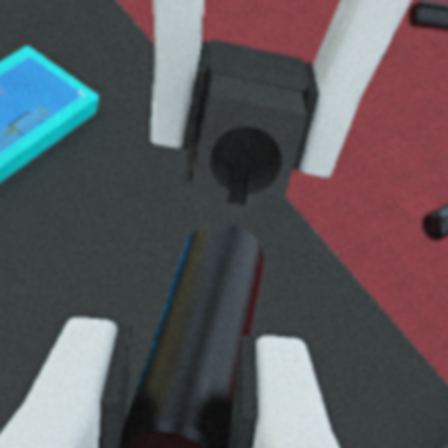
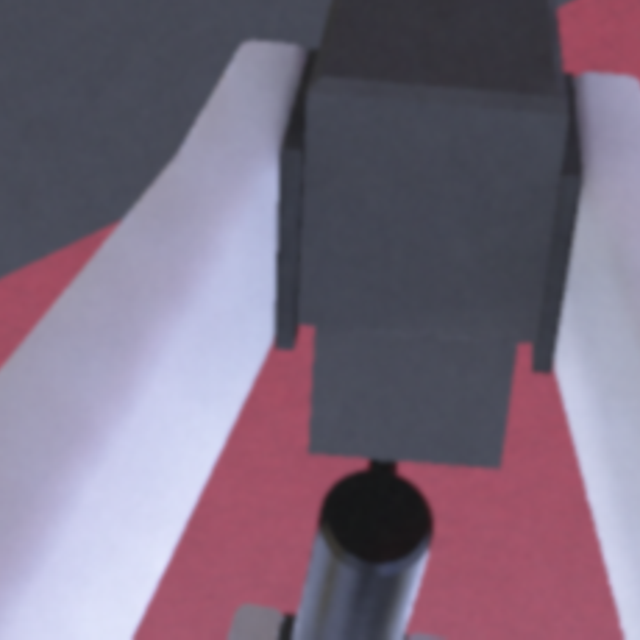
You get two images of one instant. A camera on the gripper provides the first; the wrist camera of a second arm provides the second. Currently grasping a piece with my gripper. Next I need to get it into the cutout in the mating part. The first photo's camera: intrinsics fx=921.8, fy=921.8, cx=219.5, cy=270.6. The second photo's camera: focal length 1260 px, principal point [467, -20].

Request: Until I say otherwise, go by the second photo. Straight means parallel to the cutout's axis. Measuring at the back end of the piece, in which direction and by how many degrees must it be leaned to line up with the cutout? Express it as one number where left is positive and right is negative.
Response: -6°

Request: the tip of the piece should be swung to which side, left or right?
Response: left

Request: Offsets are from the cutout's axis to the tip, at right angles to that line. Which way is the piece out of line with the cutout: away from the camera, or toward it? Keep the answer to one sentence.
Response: It is out of line away from the camera.

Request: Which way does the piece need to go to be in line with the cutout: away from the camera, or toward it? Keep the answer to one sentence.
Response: It needs to go toward the camera.

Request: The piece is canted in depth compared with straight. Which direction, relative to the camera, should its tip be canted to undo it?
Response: Away from the camera

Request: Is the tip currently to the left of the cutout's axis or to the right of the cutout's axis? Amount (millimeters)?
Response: 2.5 mm left
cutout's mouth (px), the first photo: [245, 161]
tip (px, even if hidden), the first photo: [224, 255]
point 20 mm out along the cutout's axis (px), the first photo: [246, 197]
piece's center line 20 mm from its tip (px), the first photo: [206, 321]
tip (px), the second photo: [378, 515]
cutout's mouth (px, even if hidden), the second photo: [411, 377]
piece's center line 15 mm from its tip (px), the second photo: [361, 580]
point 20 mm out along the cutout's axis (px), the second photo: [399, 507]
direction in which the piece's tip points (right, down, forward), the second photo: [0.19, -0.81, -0.55]
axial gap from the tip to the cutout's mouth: 30.5 mm
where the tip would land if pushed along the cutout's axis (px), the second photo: [394, 327]
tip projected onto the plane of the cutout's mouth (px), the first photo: [226, 193]

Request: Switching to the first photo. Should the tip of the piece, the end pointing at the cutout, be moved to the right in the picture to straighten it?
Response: No

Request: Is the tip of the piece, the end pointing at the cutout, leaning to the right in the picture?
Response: Yes

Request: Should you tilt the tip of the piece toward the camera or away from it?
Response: away

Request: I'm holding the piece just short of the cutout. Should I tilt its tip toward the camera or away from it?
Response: Away from the camera.
